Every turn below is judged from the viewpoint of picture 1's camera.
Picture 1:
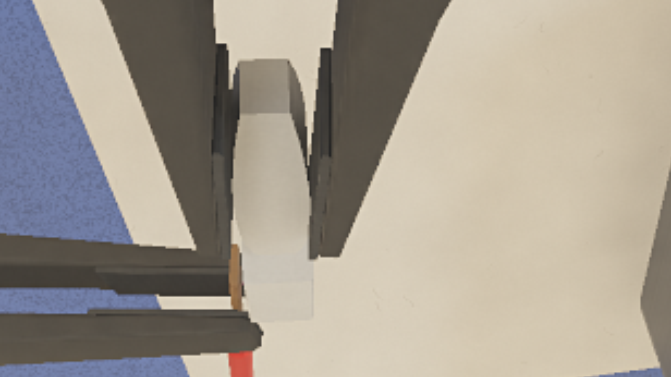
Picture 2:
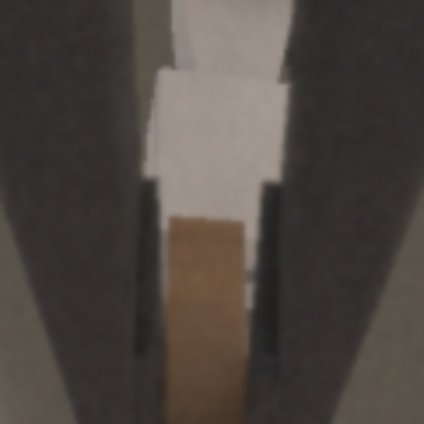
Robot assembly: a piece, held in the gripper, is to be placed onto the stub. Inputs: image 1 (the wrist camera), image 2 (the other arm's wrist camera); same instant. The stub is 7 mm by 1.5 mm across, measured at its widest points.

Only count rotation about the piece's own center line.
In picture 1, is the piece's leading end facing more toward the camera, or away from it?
away

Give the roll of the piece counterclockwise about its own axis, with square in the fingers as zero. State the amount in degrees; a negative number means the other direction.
+3
